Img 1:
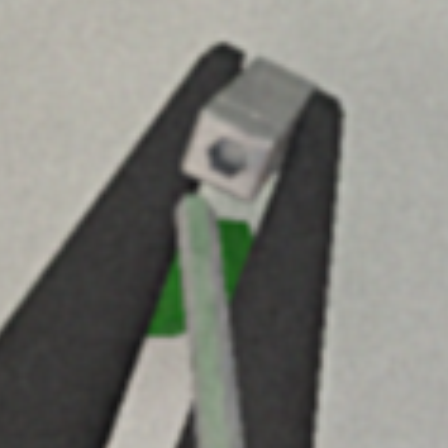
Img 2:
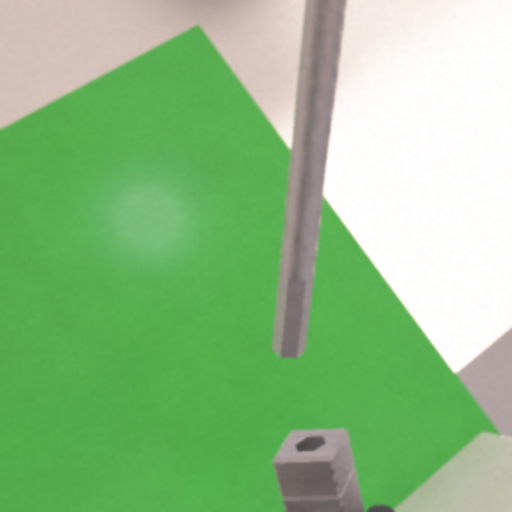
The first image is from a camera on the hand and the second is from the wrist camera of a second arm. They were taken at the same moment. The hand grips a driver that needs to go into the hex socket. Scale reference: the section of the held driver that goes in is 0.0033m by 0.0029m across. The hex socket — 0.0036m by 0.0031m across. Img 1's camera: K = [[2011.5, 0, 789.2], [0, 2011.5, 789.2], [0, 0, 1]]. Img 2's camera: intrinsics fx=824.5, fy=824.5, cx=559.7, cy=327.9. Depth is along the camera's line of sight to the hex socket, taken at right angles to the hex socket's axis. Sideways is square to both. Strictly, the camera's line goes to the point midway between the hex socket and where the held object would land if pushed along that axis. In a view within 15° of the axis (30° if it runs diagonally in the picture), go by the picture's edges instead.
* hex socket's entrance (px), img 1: (226, 158)
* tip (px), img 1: (195, 209)
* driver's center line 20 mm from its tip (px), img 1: (209, 340)
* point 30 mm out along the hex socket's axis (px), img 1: (139, 256)
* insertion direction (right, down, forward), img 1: [-0.01, -0.52, 0.85]
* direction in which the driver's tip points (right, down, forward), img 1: [-0.25, -0.72, 0.65]
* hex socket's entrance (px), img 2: (310, 442)
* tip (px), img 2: (288, 350)
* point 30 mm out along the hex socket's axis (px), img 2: (249, 183)
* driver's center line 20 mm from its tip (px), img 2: (306, 180)
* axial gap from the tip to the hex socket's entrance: 12 mm
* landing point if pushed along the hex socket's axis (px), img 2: (311, 448)
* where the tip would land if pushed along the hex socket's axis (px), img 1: (227, 172)
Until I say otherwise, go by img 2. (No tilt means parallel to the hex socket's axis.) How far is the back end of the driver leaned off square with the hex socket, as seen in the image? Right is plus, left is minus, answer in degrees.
14°
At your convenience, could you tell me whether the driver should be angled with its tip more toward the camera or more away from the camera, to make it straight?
Toward
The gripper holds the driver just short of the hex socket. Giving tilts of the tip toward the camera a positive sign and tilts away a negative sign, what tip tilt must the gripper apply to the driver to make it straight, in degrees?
+15°
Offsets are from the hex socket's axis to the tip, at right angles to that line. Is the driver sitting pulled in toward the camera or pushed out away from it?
Pulled in toward the camera, 1 mm.
